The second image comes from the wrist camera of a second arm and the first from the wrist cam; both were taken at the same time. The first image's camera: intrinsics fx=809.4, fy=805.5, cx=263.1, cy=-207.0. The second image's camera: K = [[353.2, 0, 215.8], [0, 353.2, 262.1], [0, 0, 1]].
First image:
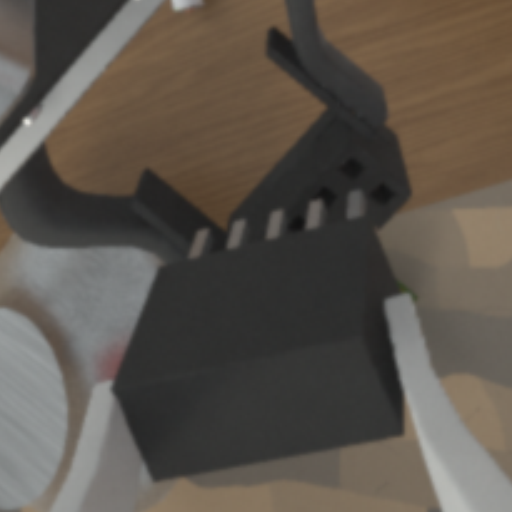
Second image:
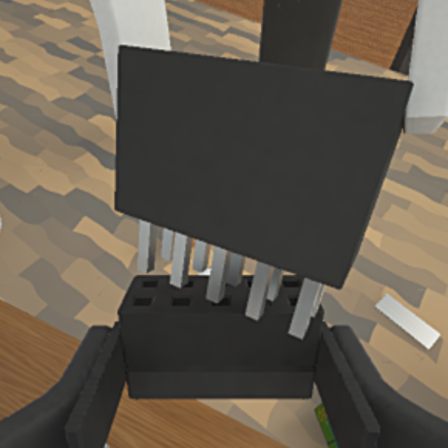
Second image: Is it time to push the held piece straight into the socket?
Not yet. Swing the held piece's back end 8° left and 2° farther from the camera, pivoting on its leading end. Turn it 28° counterclockwise, as seen from its back end. Shift the held piece 0.8 mm left and 6.5 mm farther from the camera. Then slide it straight in.

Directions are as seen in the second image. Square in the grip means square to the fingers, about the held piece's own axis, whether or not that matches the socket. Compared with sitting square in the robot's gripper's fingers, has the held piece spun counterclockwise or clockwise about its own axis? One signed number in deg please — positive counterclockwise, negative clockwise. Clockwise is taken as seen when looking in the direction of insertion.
6
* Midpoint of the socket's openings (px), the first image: [314, 240]
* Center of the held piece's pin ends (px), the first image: [287, 234]
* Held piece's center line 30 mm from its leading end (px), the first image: [262, 366]
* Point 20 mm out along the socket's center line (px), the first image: [317, 312]
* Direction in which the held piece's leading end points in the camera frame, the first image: [0.16, -0.17, 0.97]
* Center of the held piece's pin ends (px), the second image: [224, 289]
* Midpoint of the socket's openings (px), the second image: [220, 291]
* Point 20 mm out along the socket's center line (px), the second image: [220, 199]
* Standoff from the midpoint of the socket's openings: 3.8 mm
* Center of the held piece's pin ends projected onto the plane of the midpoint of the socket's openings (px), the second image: [224, 306]
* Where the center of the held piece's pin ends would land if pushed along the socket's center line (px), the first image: [287, 222]
